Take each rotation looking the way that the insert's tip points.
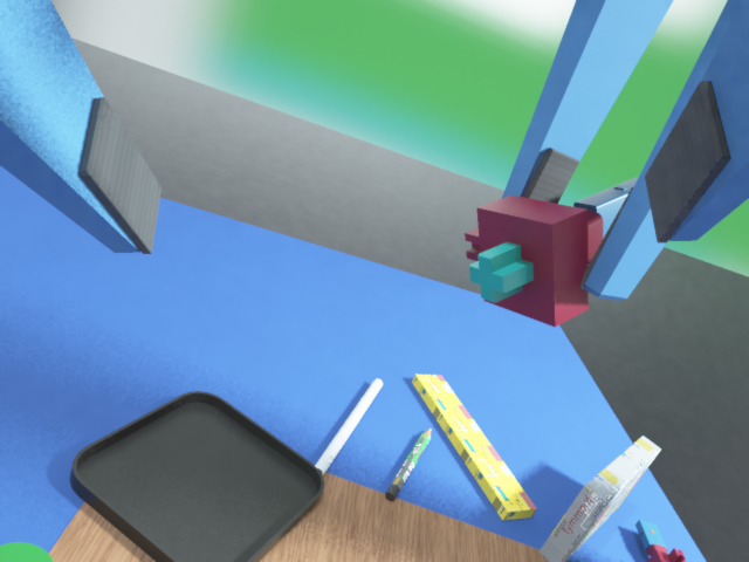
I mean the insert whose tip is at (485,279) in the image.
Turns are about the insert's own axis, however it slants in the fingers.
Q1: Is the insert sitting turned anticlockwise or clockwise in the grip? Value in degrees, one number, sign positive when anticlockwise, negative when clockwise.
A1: -15.8
